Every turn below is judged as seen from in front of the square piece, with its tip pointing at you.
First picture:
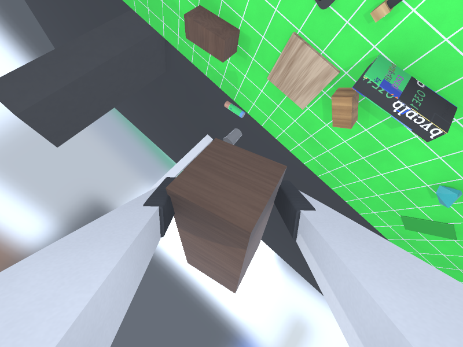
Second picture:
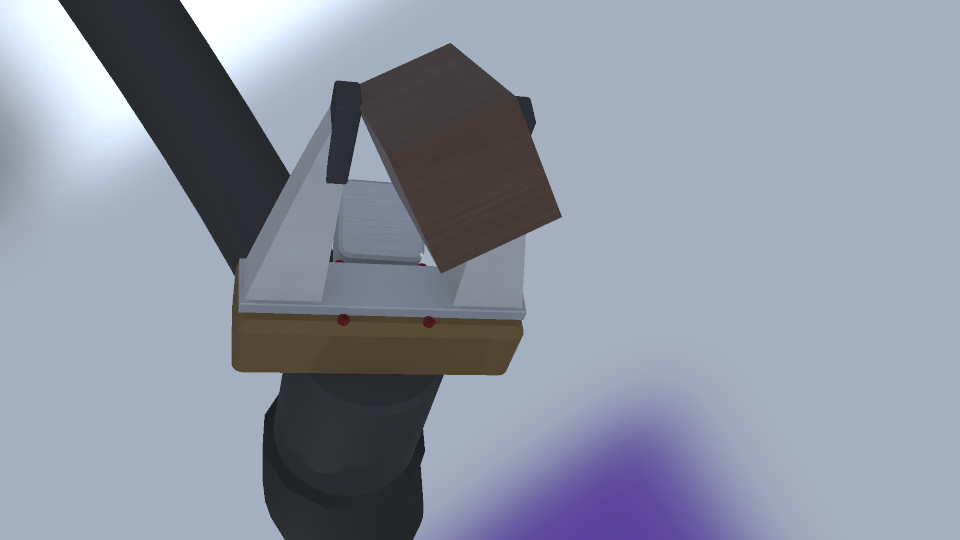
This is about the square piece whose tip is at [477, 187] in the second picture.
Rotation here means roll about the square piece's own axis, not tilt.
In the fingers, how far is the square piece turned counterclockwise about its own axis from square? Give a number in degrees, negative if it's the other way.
29

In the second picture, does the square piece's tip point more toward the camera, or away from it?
Toward

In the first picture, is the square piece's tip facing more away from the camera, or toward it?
Away

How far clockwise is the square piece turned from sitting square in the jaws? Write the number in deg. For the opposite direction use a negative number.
-29
